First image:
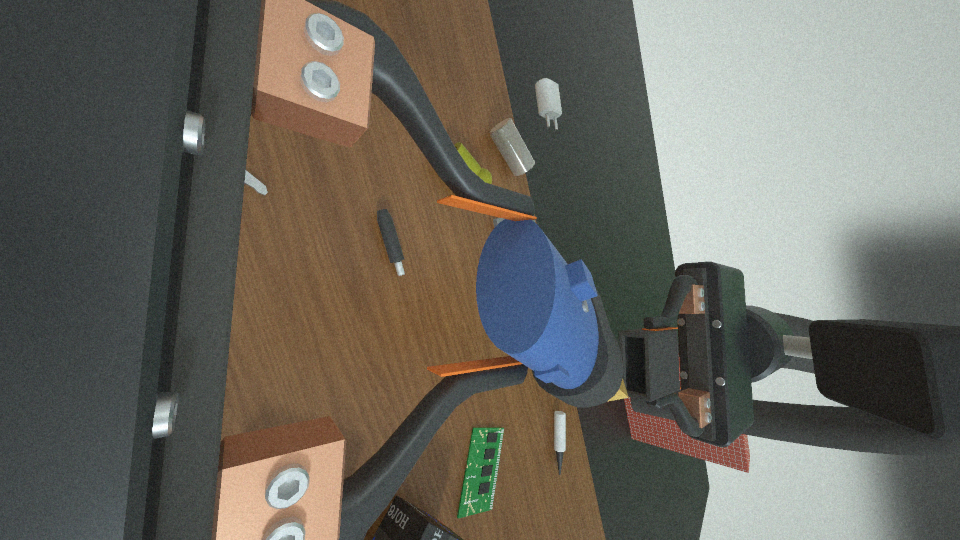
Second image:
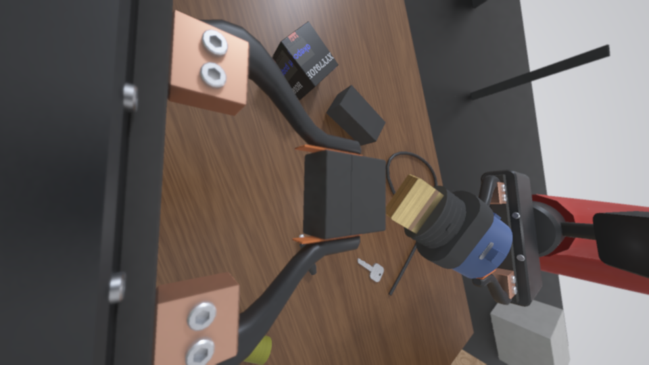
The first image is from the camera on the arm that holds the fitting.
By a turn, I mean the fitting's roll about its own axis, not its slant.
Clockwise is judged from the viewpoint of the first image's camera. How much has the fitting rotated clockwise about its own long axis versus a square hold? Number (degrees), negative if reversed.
-25.6
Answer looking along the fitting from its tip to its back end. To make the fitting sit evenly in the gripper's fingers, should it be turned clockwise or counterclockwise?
Counterclockwise
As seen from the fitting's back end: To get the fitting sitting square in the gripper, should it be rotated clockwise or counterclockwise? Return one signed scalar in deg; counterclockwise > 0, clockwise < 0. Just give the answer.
-25.6
